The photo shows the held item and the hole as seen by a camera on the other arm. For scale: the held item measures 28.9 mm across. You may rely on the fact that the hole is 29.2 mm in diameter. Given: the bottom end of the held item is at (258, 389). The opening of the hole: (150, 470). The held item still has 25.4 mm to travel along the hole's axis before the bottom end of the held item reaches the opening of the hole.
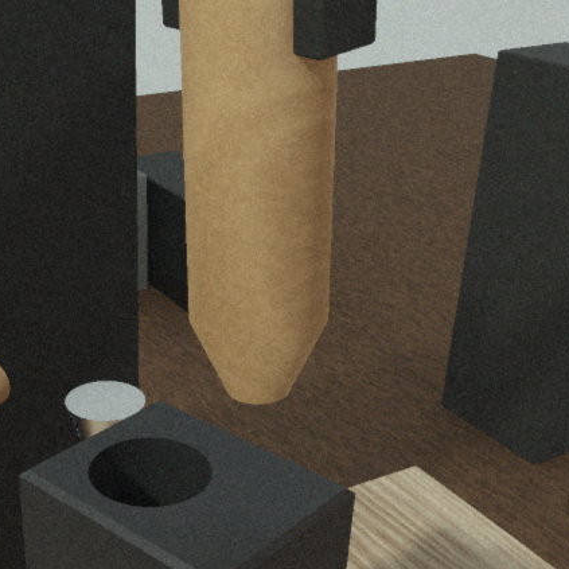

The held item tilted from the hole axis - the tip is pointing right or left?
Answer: Right
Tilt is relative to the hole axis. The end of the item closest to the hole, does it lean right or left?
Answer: It leans right.
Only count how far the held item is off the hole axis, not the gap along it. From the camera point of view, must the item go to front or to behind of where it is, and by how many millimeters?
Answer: To behind, 5 mm
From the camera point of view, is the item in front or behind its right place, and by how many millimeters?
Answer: In front, 5 mm
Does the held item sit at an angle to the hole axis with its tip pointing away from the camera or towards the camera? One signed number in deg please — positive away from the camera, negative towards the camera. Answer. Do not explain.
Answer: -2
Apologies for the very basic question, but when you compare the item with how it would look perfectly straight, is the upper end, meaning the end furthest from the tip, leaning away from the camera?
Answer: Yes
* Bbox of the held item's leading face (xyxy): [227, 376, 288, 404]
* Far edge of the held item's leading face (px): (257, 376)
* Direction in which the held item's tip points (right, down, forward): [0.05, 0.89, 0.46]
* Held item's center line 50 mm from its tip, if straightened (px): (271, 162)
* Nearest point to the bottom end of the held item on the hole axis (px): (149, 375)
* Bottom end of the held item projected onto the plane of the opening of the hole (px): (252, 486)
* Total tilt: 3°
